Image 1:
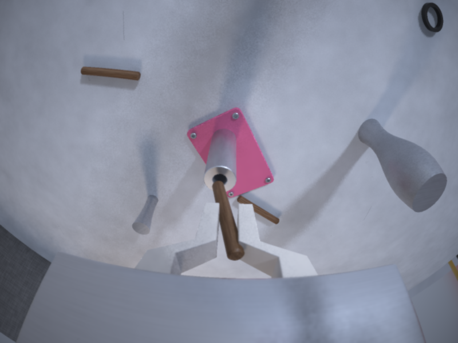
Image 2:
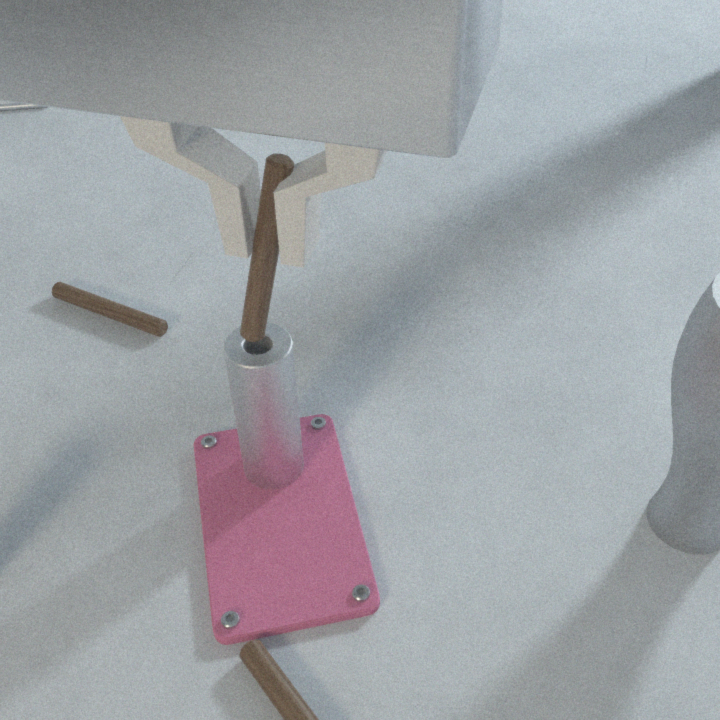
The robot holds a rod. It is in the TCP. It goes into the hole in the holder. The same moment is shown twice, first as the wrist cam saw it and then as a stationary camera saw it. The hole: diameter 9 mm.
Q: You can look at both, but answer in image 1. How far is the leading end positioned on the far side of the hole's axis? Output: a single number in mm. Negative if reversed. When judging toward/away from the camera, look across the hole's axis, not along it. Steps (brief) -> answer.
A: Image 1: leading end at (217, 185), hole at (219, 180)
Image 2: leading end at (251, 335), hole at (257, 343)
Let g be the gap along the axis, d the offset away from image 1's camera, and s the offset to the right in image 1
s ≈ -0.9 mm
In image 1 it looks 3.4 mm out along the axis: 0.6 g + 0.8 d = 3.4
In image 2 it looks 2.5 mm out along the axis: 0.75 g - 0.57 d - 0.34 s = 2.5
Solving: g = 3.9 mm, d = 1.3 mm
So: 1.3
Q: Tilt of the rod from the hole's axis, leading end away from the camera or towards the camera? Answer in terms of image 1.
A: away
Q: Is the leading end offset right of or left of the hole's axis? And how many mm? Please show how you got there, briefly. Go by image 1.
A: Leading end at (217, 185), hole at (219, 180)
Gap along the axis ≈ 3.9 mm
Pushed straight in, it lands at (218, 181)
Its miss has a component of 1.4 px left
Scale that way ≈ 1.58 px/mm
Offset = 1.4 / 1.58 = 0.9 mm
So: left, 0.9 mm
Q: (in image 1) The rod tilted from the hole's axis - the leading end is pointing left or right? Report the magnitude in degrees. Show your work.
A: Leading end at (217, 185)
50 mm back along its center line: (232, 242)
If it were straight, that would be at (211, 253)
The difference has a component of 20.1 px right
At about 2.27 px/mm, that's 20.1 / 2.27 = 8.9 mm
Its back end leans asin(8.9 / 50) = 10° that way, so its leading end points left
So: left, 10°
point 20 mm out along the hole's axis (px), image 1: (217, 201)
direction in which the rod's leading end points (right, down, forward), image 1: [-0.17, -0.44, 0.88]
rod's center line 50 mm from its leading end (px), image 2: (276, 186)
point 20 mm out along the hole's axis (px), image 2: (250, 291)
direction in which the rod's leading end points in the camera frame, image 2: [-0.20, 0.76, 0.61]
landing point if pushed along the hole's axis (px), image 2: (253, 345)
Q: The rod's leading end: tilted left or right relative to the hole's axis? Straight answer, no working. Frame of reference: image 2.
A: left
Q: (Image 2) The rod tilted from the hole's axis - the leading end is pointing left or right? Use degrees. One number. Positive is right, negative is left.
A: -13
